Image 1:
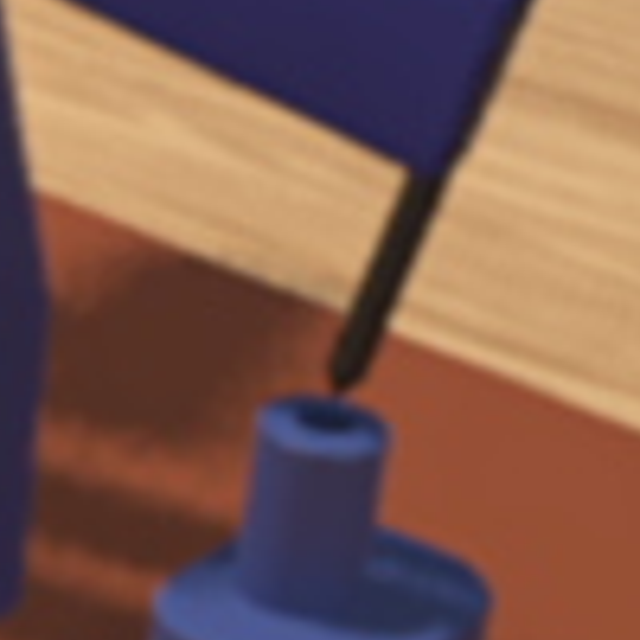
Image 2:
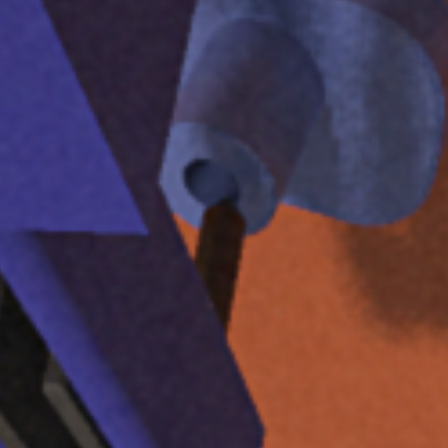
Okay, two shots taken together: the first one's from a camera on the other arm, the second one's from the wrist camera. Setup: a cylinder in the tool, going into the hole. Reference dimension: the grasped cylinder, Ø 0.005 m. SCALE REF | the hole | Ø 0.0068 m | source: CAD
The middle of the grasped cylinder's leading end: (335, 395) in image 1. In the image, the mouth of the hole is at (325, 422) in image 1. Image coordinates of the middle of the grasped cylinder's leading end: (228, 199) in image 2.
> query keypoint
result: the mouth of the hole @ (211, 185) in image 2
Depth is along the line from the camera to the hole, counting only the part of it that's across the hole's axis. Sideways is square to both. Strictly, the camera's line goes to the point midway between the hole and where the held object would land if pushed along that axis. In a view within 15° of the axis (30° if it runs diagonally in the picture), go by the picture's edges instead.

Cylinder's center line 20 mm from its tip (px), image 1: (405, 231)
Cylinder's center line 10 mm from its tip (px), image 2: (215, 272)
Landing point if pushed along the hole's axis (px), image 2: (234, 187)
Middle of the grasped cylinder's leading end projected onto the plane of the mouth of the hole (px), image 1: (332, 413)

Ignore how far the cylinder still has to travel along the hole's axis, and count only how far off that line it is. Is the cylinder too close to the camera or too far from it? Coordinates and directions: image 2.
Too close

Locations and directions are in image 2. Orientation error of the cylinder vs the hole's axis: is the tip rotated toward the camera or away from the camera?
Toward

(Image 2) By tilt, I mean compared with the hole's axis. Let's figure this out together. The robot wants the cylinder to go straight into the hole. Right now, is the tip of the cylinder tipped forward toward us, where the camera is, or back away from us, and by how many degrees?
Forward toward us, 7 degrees.

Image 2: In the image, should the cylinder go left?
Yes

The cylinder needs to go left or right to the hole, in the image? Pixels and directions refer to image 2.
Left

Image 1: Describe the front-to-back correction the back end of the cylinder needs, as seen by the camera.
Leaning toward the camera

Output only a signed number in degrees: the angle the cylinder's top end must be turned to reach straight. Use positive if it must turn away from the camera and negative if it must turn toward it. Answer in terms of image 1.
-3

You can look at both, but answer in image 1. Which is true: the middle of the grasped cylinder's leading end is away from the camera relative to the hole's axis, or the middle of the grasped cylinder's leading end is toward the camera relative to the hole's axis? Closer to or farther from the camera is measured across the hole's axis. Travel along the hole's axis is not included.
Away

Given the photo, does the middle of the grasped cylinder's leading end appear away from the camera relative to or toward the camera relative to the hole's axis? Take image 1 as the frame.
Away
